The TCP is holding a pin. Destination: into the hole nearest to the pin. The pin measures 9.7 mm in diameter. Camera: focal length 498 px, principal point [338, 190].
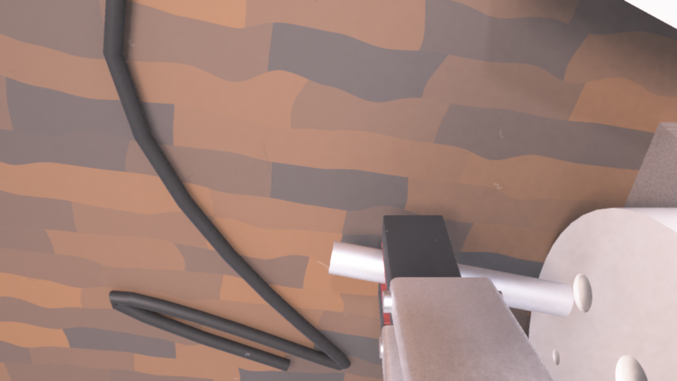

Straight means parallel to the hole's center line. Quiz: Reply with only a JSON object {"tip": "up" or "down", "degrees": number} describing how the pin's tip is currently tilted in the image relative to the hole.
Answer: {"tip": "down", "degrees": 10.2}

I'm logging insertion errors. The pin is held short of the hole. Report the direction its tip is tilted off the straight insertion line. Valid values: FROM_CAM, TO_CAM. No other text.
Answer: FROM_CAM

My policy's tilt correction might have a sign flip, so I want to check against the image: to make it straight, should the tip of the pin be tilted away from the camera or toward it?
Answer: The tip should be tilted toward the camera.

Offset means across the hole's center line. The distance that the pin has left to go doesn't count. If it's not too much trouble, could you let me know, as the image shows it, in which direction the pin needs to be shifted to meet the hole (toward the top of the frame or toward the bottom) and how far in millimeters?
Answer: Toward the top of the frame, 2.2 mm
